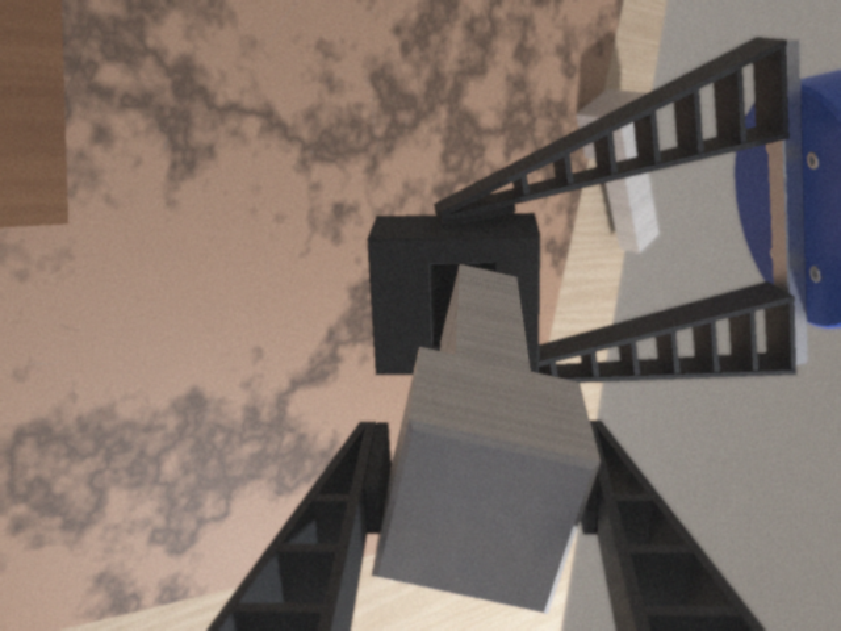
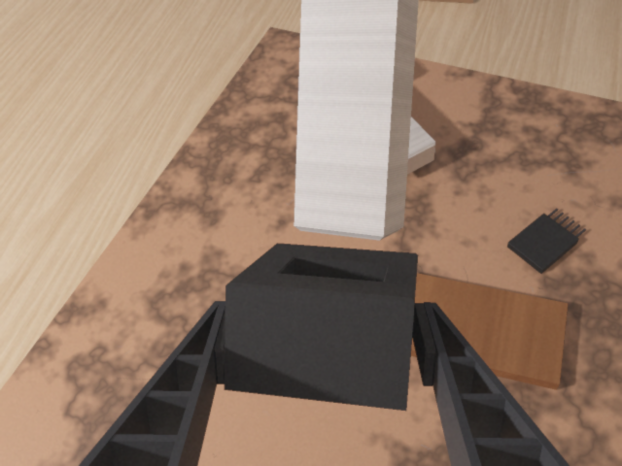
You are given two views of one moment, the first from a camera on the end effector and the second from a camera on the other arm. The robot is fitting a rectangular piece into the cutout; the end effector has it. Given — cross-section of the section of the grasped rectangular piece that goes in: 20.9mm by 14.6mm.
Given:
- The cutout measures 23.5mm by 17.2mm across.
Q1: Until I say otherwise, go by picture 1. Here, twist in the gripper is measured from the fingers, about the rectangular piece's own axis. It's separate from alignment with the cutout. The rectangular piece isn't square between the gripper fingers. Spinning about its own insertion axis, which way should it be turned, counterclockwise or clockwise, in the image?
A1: counterclockwise
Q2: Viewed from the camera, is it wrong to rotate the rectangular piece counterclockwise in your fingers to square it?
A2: No
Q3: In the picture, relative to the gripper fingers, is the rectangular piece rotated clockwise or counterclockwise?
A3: It's rotated clockwise.
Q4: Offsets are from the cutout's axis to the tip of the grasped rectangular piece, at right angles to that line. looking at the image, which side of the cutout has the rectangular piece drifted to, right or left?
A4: right
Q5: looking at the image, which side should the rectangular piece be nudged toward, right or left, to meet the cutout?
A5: left
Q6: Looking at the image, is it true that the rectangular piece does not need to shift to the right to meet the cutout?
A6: Yes
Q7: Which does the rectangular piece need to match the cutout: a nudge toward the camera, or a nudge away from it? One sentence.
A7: It needs a nudge away from the camera.
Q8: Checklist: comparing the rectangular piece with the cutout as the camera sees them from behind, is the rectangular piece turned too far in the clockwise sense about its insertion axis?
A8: Yes
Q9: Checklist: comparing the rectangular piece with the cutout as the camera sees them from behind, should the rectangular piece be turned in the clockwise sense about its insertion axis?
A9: No
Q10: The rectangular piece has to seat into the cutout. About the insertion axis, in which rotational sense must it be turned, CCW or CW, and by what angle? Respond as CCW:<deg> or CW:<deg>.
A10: CCW:14
